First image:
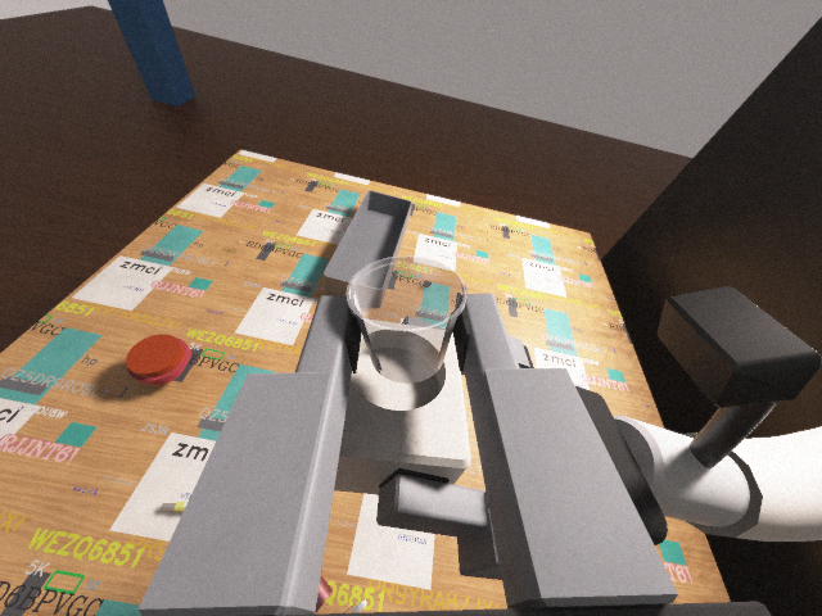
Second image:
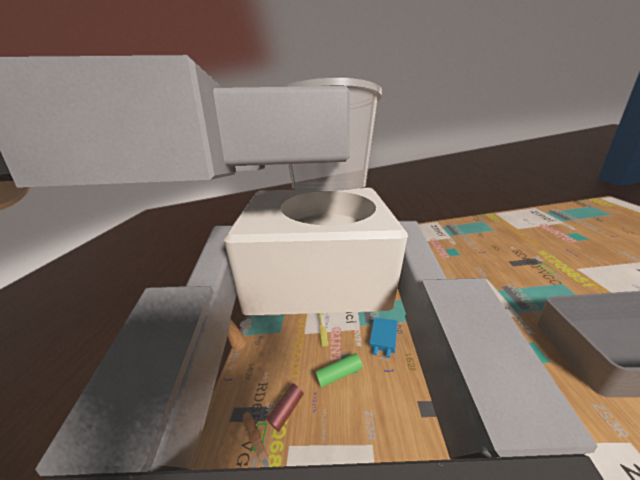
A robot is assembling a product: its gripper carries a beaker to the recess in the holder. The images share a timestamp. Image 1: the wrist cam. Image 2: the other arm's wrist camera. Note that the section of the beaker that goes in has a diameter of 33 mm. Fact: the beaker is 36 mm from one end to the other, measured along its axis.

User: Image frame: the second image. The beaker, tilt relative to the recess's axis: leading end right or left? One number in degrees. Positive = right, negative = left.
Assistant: +1
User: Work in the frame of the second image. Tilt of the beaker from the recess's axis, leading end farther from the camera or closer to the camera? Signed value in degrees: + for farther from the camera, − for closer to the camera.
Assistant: -10
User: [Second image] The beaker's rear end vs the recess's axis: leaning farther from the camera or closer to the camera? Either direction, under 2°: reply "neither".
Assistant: Farther
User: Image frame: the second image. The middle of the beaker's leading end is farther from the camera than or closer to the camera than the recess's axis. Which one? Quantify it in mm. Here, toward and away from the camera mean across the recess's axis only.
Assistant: 3.0 mm closer
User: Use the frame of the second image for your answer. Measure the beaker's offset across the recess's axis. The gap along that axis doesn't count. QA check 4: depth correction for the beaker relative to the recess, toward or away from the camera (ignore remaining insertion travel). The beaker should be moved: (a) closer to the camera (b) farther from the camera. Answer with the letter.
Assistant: b
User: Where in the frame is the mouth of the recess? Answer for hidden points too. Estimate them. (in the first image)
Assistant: [397, 364]
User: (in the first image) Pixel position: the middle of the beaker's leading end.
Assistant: [407, 351]
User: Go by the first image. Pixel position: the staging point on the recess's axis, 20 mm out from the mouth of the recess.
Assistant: [404, 335]
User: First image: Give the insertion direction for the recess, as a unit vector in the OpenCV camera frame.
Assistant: [-0.17, 0.74, 0.65]
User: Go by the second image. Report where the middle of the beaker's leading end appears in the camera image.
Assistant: [328, 186]
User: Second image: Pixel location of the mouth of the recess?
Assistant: [328, 205]
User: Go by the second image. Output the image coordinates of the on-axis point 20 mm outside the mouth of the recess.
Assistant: [328, 163]
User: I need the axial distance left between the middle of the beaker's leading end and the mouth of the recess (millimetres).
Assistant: 10.1
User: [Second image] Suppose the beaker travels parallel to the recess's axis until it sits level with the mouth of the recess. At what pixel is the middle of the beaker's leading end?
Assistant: [328, 207]
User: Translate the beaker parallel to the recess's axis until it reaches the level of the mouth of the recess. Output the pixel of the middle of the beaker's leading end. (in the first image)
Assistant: [404, 365]
